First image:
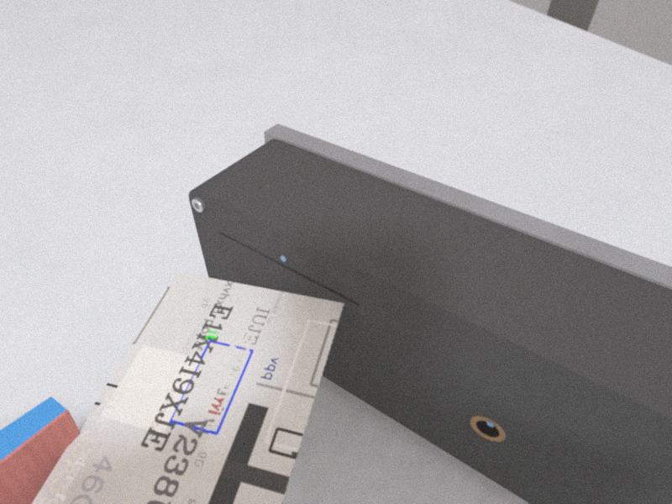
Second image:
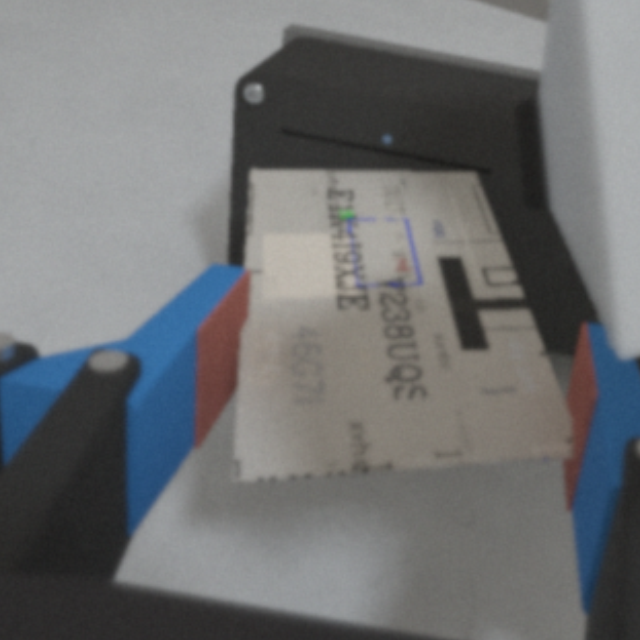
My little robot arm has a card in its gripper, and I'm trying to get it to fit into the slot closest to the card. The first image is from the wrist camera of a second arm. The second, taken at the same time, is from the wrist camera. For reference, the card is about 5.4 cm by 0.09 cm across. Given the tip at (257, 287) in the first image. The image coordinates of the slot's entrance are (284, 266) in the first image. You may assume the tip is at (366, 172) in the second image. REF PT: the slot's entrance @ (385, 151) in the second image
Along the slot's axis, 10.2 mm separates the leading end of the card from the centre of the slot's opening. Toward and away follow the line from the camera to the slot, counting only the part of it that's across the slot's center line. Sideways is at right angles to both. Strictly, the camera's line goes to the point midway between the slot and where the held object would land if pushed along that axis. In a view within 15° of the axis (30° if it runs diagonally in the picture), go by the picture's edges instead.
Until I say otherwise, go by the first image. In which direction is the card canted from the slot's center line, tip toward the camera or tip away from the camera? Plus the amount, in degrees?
5° away
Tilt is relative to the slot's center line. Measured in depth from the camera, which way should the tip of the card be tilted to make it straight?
Toward the camera
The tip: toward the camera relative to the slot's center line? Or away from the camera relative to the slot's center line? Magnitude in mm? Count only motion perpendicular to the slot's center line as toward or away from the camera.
3.1 mm away
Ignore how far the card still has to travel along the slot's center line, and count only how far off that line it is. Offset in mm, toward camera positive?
-3.1 mm
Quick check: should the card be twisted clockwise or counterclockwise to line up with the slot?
clockwise
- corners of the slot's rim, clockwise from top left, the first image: (222, 232), (355, 301), (355, 304), (223, 235)
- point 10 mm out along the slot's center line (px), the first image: (263, 285)
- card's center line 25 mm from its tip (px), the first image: (222, 361)
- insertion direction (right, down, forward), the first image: [0.56, -0.56, 0.61]
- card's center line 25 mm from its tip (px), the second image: (377, 233)
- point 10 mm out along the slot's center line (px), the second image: (377, 166)
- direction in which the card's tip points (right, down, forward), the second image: [-0.18, -0.56, 0.81]
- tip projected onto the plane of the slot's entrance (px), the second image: (375, 157)
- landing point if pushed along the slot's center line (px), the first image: (278, 267)
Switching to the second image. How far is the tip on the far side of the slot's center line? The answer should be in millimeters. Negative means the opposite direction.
2.8
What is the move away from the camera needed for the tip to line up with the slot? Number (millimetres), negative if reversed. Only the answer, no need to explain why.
-2.8
